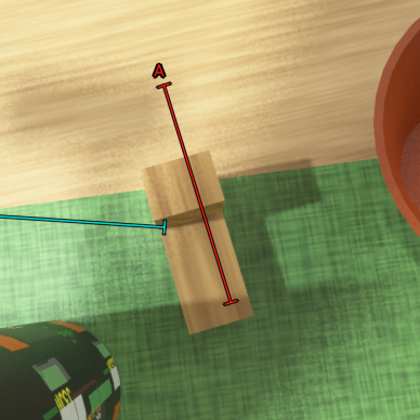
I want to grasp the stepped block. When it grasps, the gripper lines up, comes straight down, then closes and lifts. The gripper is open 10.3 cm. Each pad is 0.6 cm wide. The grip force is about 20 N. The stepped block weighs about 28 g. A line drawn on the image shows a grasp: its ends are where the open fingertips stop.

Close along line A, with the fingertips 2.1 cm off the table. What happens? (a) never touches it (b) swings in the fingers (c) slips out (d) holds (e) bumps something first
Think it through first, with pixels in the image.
Open fingertips: [163, 85] and [230, 302]
Way in: clear.
The fingers overlap it by 1.6 cm from their tips.
Width at the pads: 2.1 cm
Once gripped, the pads press on it head-on.
Weight: about 28 g
Center of mass: [194, 233], 1.8 cm horizontally from the middle of where it's gripped
The pads can hold that.
Answer: d
